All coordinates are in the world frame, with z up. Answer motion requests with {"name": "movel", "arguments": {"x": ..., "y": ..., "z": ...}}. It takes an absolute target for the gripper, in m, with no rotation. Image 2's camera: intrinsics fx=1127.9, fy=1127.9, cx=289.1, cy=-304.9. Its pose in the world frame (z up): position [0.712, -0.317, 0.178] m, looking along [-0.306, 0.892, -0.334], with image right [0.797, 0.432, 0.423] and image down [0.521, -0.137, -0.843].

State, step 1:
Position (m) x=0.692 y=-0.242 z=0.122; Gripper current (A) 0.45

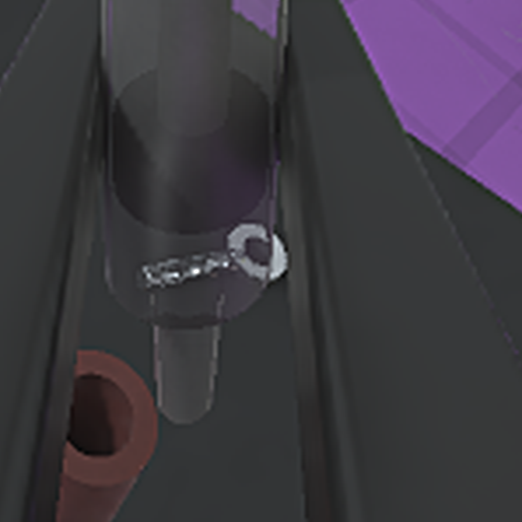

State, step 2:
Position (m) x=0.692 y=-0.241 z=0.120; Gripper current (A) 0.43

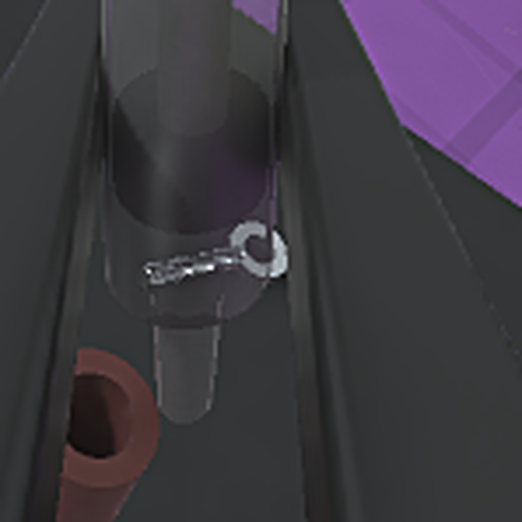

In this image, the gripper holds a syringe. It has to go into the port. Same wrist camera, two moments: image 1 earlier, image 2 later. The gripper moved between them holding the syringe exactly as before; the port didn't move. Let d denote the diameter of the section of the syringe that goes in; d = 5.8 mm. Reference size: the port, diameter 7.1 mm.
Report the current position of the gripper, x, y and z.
x=0.692 y=-0.241 z=0.120
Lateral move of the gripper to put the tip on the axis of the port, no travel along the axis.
{"name": "movel", "arguments": {"x": 0.687, "y": -0.247, "z": 0.120}}
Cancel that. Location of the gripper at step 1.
x=0.692 y=-0.242 z=0.122
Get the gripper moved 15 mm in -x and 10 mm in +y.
{"name": "movel", "arguments": {"x": 0.677, "y": -0.231, "z": 0.120}}
